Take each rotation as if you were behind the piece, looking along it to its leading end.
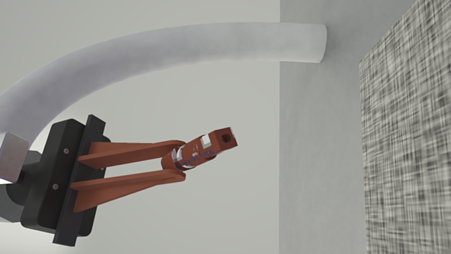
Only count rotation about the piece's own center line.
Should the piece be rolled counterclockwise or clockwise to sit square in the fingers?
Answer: counterclockwise
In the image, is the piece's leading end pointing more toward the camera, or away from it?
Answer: toward
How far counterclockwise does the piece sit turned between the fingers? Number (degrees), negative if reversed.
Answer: -30
